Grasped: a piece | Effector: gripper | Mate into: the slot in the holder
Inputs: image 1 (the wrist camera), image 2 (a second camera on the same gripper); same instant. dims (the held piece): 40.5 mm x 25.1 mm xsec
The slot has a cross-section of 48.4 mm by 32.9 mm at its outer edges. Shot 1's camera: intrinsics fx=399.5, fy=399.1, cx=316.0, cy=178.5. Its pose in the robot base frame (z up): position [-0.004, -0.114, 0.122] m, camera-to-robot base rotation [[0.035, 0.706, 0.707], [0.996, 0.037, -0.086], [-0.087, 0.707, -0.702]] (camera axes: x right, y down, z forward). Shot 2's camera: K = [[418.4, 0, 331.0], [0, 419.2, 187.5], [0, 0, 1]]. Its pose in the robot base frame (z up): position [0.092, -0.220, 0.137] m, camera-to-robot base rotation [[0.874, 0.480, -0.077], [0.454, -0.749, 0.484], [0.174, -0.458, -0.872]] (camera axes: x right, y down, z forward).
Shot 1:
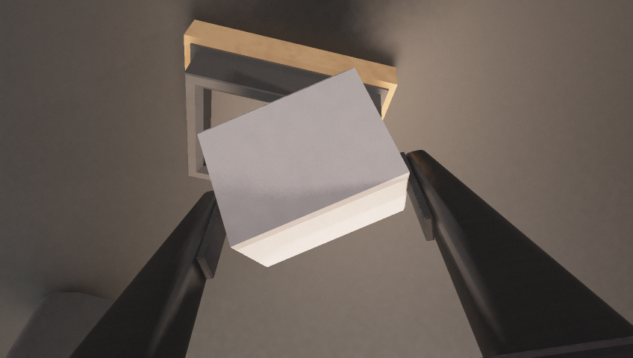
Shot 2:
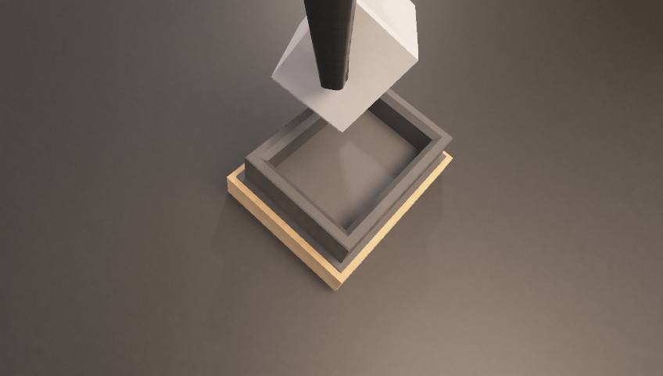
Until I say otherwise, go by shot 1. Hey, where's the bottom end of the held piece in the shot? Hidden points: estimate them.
[286, 123]

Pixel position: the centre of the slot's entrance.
[275, 149]

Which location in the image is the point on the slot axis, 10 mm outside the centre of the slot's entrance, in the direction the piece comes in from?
[270, 170]

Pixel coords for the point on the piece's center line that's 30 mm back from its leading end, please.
[327, 224]

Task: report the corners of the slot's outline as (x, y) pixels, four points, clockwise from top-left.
[201, 91], [360, 127], [334, 196], [201, 169]

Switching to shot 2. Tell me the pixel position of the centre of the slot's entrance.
[356, 146]

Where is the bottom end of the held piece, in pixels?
[317, 75]

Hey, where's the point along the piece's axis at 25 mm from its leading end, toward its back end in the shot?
[371, 14]

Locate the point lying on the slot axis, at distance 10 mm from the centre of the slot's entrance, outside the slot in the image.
[363, 128]

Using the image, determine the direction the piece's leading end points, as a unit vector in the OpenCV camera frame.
[-0.63, 0.54, 0.56]

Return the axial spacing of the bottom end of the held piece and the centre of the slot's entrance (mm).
13 mm

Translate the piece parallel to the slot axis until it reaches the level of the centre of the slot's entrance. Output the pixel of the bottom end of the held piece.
[311, 102]

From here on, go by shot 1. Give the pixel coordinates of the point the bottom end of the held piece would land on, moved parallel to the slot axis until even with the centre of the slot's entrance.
[293, 96]

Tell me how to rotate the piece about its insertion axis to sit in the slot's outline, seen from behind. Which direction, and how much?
Clockwise, 24.7 degrees

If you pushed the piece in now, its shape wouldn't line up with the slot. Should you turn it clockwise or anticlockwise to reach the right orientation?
Turn it clockwise.

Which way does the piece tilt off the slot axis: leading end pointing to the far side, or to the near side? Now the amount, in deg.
Near side, 14.0°

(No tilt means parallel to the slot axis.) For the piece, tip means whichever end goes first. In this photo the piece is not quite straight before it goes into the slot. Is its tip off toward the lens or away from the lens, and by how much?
Toward the lens, 14.0°

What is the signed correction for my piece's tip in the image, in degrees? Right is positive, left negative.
29.5°

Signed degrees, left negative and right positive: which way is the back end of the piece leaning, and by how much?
+29.5°

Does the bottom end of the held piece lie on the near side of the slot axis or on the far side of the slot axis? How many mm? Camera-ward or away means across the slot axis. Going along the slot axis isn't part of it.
Near side, 22 mm

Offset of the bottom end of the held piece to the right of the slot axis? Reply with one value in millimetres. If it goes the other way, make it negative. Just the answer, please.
2
